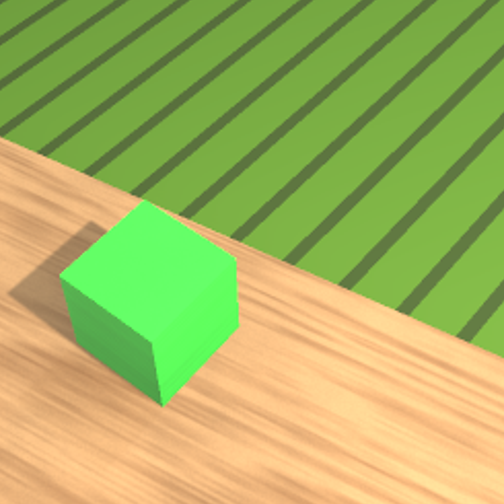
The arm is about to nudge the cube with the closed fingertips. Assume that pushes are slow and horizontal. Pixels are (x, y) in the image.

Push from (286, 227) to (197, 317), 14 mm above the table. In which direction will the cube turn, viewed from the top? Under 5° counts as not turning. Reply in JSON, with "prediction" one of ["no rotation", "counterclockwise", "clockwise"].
{"prediction": "clockwise"}
